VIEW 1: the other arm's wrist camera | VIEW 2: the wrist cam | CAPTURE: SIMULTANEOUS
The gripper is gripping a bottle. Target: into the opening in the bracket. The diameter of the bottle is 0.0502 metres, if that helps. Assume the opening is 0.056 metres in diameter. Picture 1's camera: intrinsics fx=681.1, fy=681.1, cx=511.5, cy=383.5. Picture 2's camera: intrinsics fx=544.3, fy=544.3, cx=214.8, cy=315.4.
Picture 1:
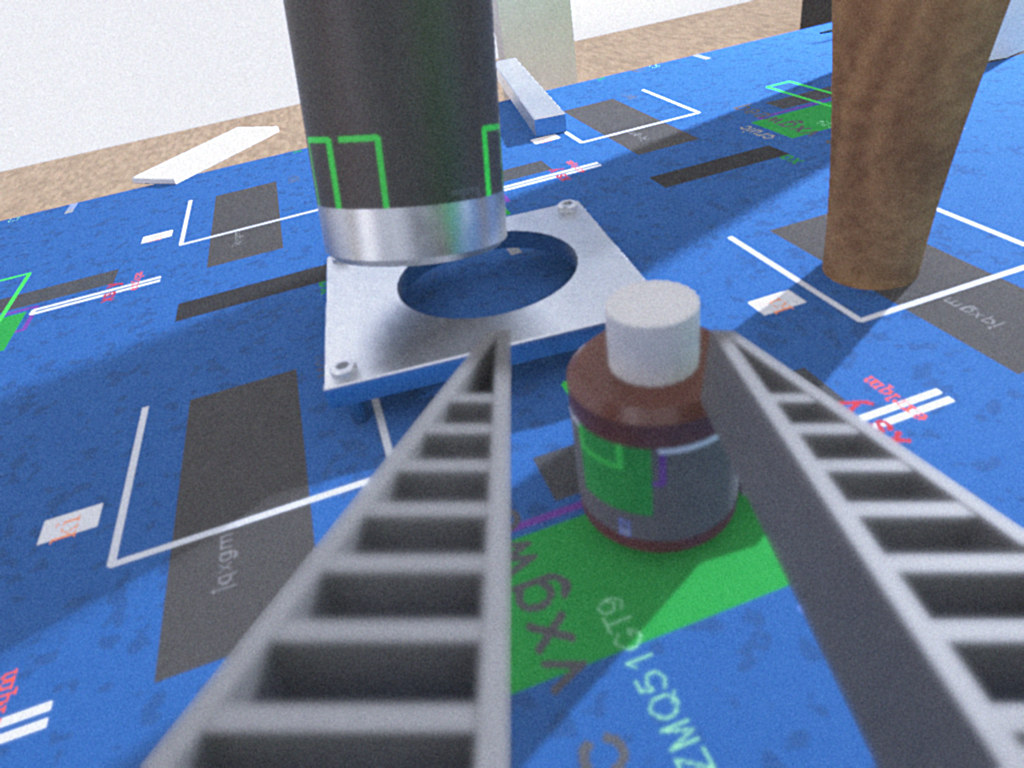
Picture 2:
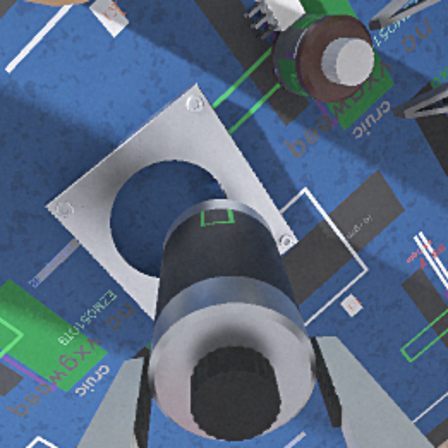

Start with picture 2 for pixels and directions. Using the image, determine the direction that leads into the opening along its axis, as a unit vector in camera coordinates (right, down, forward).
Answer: [-0.28, -0.46, 0.84]
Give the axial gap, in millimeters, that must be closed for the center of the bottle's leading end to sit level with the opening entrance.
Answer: 15.9 mm
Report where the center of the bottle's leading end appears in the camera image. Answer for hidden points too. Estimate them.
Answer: (219, 252)
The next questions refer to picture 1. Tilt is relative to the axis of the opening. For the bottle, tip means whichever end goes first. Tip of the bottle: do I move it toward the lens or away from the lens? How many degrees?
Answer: Away from the lens, 13°
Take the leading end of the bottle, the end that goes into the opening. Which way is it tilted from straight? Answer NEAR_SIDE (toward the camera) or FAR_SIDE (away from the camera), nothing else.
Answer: NEAR_SIDE
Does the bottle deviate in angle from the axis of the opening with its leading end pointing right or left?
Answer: Left
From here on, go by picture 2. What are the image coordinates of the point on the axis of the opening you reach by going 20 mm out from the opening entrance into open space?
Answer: (182, 237)
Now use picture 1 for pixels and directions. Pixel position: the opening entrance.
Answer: (486, 270)
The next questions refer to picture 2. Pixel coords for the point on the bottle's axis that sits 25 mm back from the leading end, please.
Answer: (222, 276)
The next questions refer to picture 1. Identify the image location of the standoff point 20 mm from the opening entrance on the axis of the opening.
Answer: (475, 208)
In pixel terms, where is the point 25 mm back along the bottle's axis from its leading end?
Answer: (407, 153)
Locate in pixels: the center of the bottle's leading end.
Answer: (417, 247)
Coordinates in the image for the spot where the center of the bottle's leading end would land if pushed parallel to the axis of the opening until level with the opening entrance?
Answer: (430, 297)
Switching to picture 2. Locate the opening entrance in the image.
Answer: (171, 222)
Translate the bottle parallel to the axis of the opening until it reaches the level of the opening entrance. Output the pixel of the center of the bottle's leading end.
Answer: (209, 239)
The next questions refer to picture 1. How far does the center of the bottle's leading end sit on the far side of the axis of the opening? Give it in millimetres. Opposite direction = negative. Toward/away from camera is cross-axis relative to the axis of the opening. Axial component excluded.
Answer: -9.7
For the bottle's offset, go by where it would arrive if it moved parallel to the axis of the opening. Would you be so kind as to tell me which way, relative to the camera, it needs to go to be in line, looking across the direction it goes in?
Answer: Away from the camera
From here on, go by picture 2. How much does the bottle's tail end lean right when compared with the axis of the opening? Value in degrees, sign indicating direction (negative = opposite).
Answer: -14
